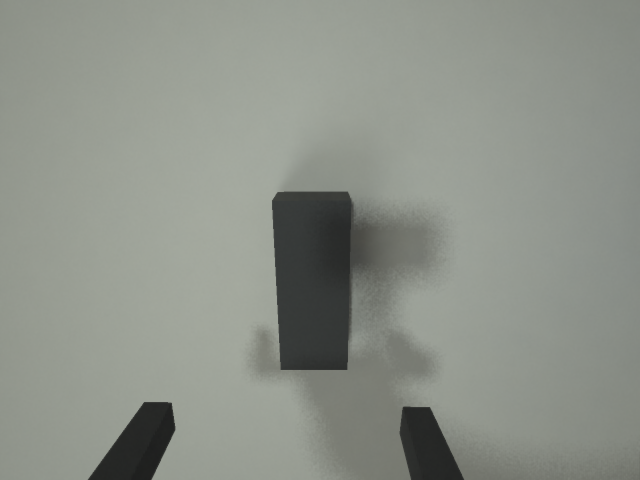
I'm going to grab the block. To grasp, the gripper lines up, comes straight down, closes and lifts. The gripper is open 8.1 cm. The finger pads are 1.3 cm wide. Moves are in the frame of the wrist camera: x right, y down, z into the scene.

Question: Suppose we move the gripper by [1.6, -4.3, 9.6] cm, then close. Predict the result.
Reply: It's held firmly, and lifts cleanly.

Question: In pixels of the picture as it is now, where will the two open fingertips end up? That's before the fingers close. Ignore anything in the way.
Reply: [263, 271] and [391, 274]

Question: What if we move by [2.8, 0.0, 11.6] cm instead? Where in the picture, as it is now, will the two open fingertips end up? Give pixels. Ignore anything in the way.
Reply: [285, 330] and [402, 332]

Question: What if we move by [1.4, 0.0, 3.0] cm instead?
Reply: [234, 381] and [417, 385]

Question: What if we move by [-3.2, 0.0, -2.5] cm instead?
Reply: [22, 462] and [308, 467]

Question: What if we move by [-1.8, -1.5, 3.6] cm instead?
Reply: [169, 344] and [344, 348]
